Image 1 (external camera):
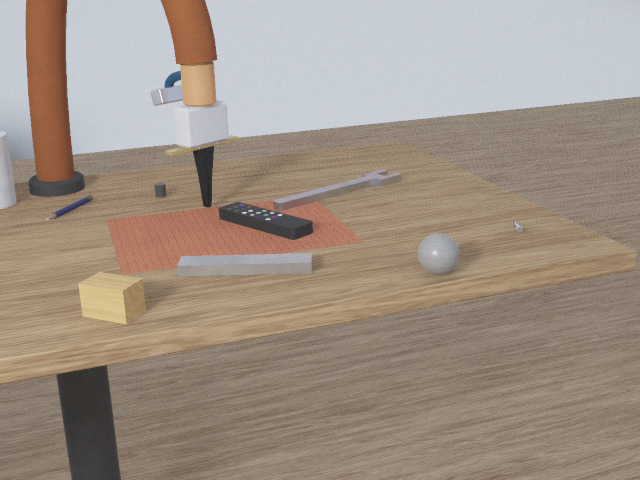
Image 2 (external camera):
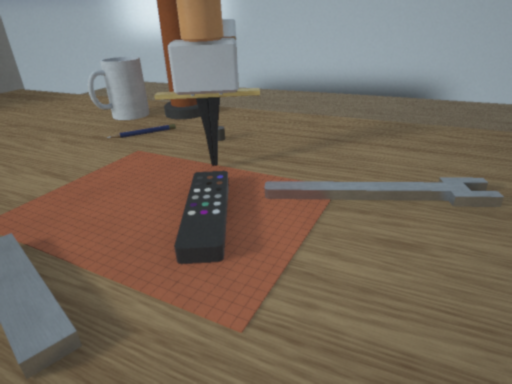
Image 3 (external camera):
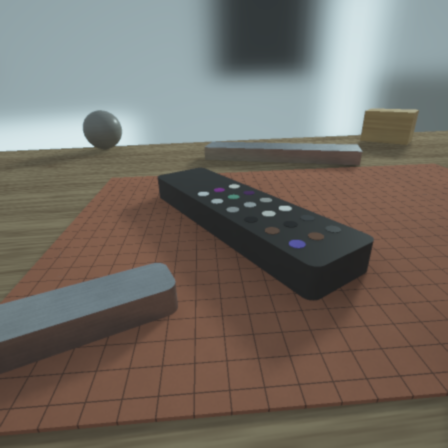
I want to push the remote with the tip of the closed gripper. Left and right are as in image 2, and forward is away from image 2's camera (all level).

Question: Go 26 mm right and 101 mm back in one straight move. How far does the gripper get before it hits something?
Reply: About 43 mm
